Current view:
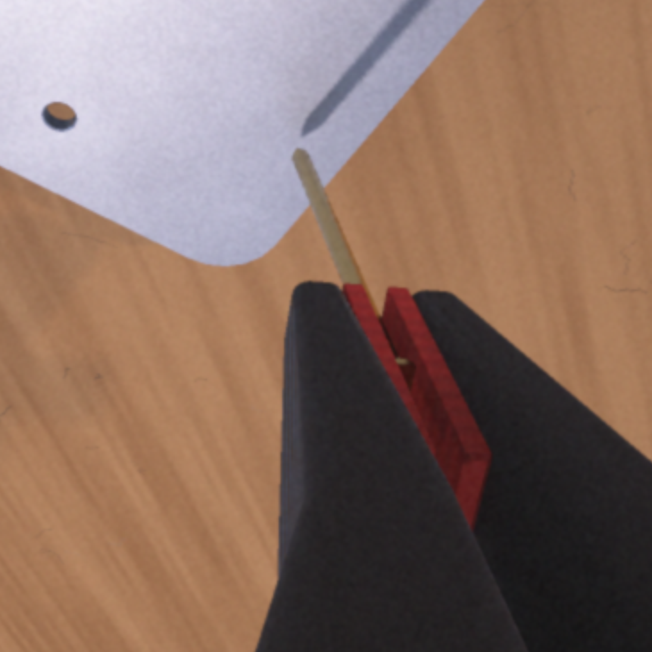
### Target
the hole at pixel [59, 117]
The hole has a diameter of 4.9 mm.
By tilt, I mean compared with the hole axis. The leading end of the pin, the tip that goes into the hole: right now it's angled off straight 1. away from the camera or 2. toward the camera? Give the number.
1
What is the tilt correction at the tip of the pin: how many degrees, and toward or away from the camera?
19° toward the camera
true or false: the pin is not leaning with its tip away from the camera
false
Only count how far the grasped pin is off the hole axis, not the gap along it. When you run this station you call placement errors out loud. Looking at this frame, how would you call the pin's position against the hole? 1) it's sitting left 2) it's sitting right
2
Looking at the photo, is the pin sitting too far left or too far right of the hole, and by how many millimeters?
Too far right, 35 mm
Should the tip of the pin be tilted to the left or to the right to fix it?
The tip should be tilted to the right.
